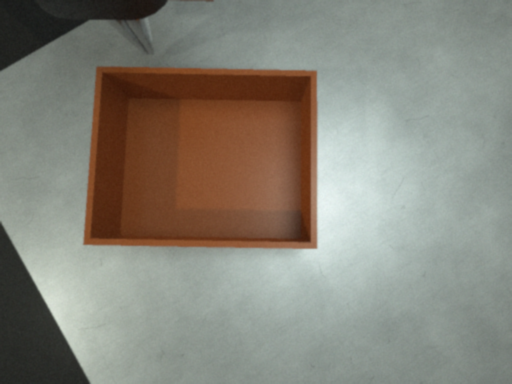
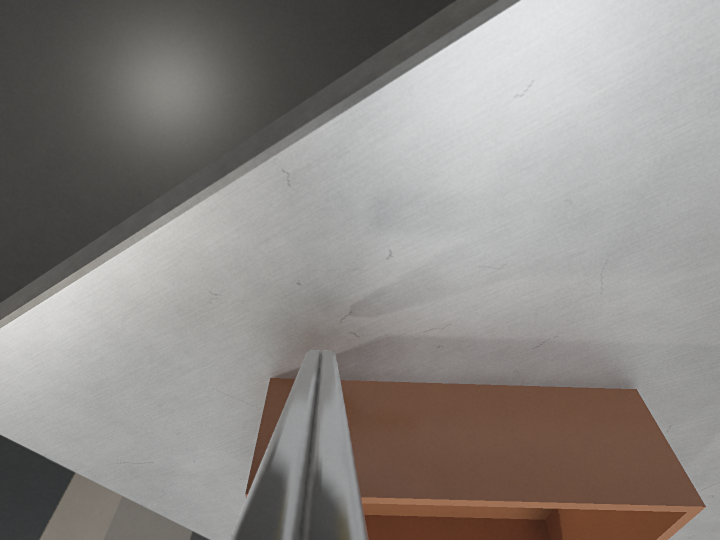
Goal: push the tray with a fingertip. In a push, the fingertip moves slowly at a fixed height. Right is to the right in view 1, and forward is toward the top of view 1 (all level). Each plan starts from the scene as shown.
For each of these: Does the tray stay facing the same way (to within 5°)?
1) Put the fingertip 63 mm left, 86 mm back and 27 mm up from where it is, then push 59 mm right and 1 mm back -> Yes.
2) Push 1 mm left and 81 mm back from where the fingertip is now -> No.
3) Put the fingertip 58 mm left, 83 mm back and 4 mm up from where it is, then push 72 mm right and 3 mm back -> Yes.
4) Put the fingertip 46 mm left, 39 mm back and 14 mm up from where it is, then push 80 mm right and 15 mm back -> No.
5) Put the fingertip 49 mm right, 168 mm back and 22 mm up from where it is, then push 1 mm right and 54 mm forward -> Yes.
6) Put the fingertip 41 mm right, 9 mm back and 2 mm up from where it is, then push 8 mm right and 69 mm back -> Yes.
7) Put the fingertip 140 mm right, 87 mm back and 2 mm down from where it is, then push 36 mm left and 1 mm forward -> Yes.
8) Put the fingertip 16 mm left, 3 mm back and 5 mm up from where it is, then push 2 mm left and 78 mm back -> No.
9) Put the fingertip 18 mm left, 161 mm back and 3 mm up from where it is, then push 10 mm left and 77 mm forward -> No.
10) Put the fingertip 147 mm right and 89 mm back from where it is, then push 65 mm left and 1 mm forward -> Yes.
